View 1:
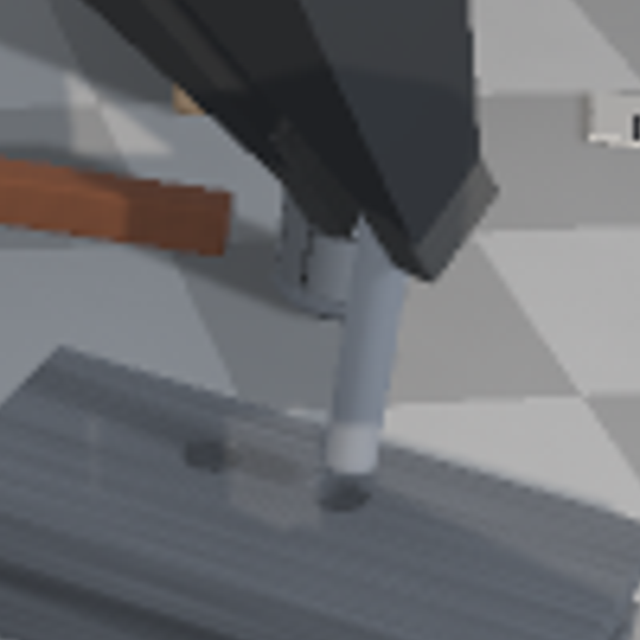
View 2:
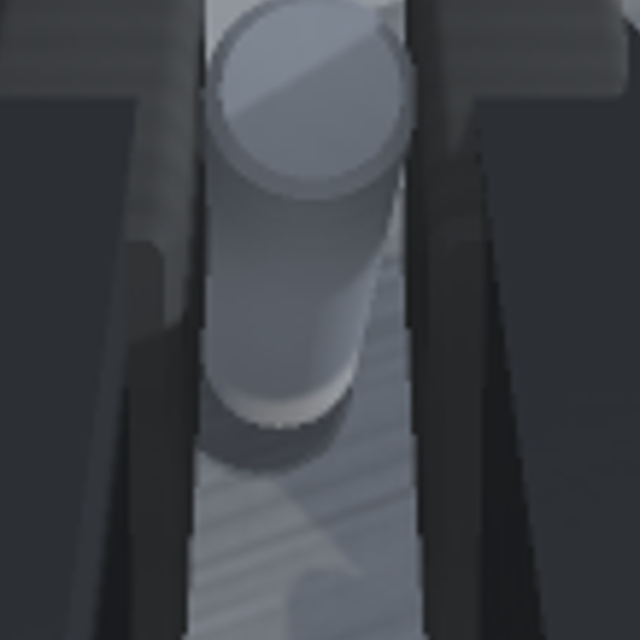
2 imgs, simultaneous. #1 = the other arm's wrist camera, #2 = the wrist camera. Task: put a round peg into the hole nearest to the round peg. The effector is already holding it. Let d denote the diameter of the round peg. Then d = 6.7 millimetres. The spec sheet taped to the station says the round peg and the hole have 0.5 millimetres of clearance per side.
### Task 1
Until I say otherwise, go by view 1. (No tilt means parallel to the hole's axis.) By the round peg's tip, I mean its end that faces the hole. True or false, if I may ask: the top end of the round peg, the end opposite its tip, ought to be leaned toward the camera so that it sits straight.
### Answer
False
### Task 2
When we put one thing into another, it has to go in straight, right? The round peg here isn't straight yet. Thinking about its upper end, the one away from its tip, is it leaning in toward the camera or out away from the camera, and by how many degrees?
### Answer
In toward the camera, 3 degrees.
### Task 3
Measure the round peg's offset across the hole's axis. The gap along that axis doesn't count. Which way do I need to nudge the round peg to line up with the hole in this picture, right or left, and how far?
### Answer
Left, 1.0 mm
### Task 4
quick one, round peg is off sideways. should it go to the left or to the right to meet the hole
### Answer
to the left
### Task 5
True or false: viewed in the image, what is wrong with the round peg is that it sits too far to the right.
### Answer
True
